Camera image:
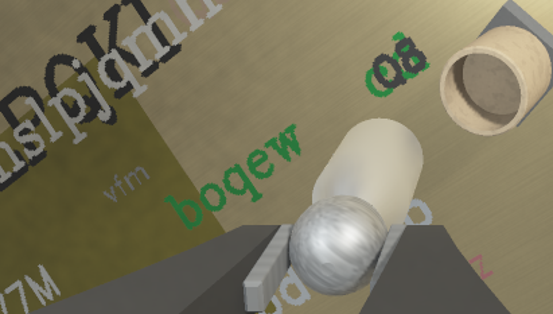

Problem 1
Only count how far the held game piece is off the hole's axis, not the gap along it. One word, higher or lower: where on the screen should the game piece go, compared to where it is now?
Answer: higher
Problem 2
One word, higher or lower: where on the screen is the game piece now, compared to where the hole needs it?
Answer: lower
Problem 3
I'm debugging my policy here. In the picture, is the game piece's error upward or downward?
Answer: Downward
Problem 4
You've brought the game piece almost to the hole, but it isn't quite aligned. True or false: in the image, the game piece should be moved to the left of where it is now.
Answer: False
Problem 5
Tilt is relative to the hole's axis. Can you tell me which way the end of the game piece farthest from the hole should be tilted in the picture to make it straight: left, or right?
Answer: Left
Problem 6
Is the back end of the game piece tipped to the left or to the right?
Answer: right
